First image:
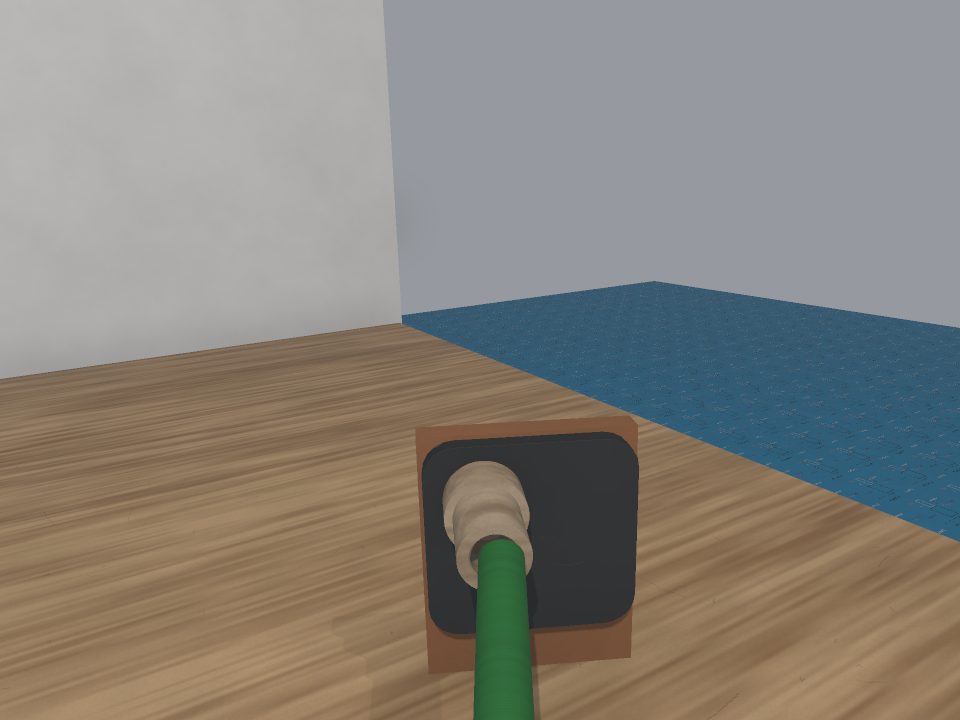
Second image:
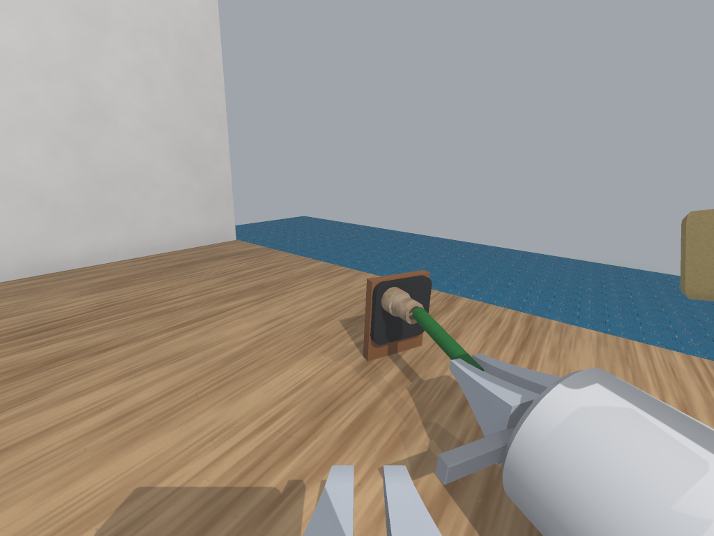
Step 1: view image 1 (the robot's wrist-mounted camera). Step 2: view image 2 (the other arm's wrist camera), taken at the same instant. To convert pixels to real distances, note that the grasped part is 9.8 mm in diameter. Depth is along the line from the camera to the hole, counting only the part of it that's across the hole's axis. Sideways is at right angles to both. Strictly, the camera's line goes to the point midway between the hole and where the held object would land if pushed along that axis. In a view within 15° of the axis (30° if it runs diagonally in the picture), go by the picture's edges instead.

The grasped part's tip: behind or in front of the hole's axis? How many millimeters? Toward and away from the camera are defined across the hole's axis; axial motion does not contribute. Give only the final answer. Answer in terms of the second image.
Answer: 0 mm

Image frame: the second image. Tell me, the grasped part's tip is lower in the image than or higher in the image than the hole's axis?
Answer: higher

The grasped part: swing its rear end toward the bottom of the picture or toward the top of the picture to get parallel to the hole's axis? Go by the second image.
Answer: up

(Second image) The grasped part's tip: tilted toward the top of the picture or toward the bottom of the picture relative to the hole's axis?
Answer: up
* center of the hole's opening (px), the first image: (494, 558)
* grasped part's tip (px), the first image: (501, 558)
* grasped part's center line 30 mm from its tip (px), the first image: (503, 677)
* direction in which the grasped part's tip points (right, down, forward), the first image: [0.02, -0.41, 0.91]
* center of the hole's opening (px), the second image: (414, 313)
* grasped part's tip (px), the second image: (418, 313)
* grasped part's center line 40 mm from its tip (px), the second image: (452, 349)
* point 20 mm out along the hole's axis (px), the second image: (433, 325)
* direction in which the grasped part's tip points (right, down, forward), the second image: [-0.37, -0.44, 0.81]
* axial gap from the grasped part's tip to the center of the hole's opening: 2 mm
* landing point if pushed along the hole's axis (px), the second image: (416, 311)
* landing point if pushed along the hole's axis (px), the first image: (500, 553)

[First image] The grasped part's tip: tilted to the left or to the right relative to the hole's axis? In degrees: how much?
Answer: right, 7.5°

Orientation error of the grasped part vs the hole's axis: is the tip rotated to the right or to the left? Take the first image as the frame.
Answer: right
